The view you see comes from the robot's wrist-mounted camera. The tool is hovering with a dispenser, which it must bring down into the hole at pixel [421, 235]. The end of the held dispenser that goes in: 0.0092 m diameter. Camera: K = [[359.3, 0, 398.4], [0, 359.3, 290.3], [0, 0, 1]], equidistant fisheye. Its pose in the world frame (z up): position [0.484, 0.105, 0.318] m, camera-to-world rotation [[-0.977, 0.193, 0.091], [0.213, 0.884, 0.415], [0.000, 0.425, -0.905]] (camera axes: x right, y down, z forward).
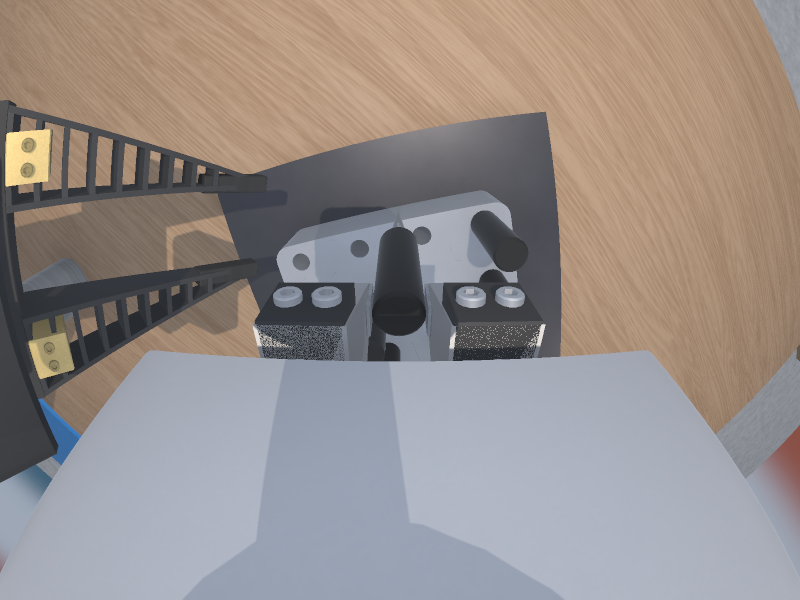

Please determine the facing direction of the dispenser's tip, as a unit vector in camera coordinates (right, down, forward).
[0.00, -0.51, 0.86]

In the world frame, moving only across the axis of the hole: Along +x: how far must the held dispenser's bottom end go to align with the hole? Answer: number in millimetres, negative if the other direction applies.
-10

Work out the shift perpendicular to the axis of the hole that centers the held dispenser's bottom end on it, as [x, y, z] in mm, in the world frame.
[-9.8, 17.0, 0.0]

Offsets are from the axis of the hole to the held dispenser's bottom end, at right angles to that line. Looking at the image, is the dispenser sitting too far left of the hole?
Yes

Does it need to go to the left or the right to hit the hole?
right

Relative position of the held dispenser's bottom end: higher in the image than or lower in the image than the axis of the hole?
higher

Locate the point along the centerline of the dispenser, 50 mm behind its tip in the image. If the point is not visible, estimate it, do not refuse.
(398, 254)

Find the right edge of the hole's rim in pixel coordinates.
(431, 235)

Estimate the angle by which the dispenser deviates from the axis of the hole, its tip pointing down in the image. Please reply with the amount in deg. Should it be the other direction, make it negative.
-6

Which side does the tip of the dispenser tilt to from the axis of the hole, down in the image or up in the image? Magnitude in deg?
up, 6°

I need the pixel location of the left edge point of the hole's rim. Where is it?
(412, 235)

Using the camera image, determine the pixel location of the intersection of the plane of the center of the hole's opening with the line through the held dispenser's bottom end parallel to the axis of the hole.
(398, 210)

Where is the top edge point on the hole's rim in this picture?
(421, 226)

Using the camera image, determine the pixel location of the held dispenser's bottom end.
(398, 214)

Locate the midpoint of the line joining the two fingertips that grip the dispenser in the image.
(398, 295)

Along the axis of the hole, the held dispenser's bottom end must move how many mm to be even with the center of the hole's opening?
9 mm

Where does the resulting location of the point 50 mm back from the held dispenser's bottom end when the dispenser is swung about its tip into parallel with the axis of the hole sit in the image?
(398, 242)

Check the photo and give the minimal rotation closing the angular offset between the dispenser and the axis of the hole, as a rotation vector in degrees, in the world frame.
[6, -1, 0]

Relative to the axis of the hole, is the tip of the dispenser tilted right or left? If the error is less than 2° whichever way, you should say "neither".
neither
